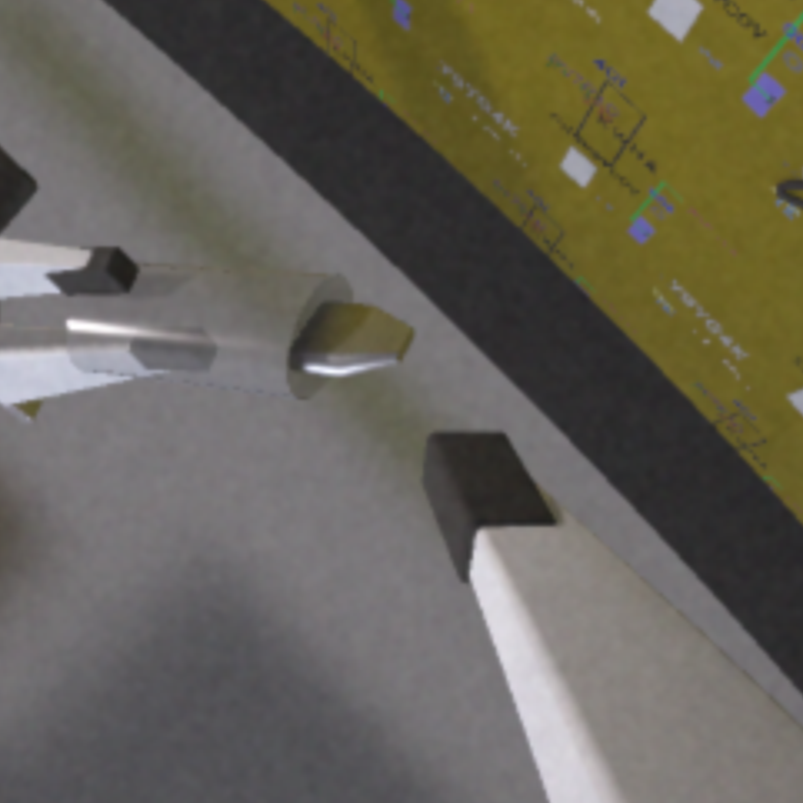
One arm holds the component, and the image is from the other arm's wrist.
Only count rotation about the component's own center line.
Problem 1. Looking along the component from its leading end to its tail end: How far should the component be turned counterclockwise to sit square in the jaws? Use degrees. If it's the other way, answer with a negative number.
20
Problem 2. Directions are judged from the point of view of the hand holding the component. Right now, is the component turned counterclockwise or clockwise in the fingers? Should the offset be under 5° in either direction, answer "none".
Counterclockwise
